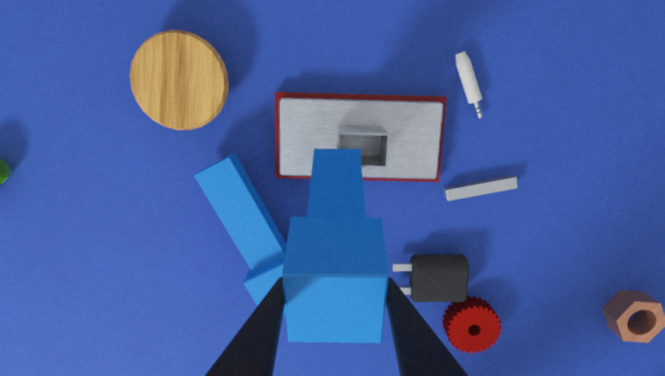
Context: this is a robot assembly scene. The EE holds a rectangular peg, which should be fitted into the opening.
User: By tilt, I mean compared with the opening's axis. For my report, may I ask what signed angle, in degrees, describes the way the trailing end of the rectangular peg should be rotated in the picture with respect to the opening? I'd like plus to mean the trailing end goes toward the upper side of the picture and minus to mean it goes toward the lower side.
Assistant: +18°
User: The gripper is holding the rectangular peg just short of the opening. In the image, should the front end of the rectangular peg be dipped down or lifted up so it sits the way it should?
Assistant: down
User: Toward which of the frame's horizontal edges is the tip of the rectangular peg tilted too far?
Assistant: Toward the top edge
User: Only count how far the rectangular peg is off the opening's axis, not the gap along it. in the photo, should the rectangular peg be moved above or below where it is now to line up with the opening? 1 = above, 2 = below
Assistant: 1
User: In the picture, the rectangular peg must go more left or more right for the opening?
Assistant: More right
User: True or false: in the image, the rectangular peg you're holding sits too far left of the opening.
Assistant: True
